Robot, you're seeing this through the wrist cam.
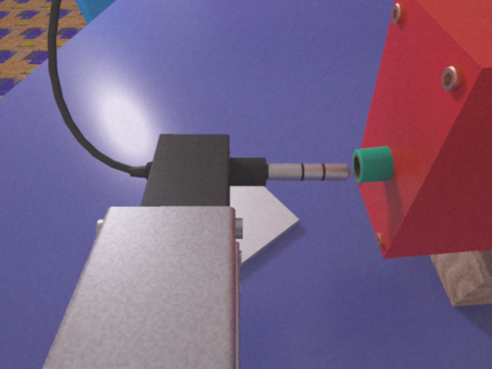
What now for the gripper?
Tilt the held part's rear end 6° toward the bottom of the picture and 6° further from the camera, pivoting on its tip. Shift the held part 1.5 mm toward the top of the picture and 6.3 mm nearer to the camera. Then slide it straight in.
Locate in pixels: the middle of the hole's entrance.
(357, 166)
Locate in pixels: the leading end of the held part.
(347, 172)
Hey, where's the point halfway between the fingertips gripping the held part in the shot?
(198, 163)
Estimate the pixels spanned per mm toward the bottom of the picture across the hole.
2.9
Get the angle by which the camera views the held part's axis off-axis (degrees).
69°
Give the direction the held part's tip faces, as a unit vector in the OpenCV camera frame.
[1.00, 0.00, 0.04]
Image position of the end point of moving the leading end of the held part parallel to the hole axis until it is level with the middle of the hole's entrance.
(352, 171)
